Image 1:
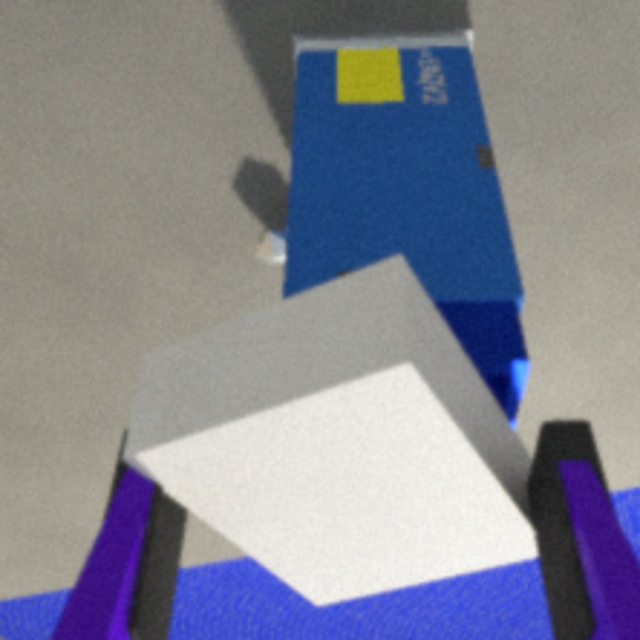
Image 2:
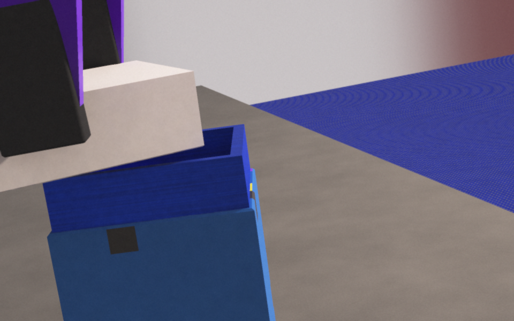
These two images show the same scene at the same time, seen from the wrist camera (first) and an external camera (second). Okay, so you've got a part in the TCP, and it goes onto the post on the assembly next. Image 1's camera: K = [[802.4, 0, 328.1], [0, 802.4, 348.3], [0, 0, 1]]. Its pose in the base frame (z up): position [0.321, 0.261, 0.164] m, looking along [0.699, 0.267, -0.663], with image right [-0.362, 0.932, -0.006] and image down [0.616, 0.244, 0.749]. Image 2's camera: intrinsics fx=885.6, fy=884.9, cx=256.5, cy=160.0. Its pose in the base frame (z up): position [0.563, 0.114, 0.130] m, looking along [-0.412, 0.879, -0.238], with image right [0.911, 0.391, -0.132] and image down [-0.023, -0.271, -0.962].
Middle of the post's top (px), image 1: (402, 453)
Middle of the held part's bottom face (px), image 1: (351, 407)
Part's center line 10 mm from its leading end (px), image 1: (352, 456)
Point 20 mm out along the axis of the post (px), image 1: (408, 549)
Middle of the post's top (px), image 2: (150, 150)
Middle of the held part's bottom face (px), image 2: (76, 156)
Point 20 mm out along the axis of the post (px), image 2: (138, 79)
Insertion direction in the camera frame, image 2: [0.13, 0.96, 0.24]
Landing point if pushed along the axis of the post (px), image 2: (78, 167)
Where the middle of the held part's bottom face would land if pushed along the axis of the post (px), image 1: (351, 393)
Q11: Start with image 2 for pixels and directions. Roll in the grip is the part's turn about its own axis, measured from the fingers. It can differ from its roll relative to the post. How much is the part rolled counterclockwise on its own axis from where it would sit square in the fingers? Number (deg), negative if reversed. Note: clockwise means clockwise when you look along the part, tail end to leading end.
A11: +27
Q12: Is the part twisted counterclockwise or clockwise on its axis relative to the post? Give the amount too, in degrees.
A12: Counterclockwise, 27 deg
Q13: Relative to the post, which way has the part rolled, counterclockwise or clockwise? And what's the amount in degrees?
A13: Counterclockwise, 27 deg
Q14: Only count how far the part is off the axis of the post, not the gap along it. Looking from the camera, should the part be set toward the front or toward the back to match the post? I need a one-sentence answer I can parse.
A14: It should be set toward the back.
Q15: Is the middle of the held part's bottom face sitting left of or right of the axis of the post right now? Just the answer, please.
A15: Left
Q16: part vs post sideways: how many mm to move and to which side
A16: 20.0 mm, right
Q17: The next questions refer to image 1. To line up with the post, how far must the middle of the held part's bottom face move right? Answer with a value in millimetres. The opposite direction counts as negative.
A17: +8.7
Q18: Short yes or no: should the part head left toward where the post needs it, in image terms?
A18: No
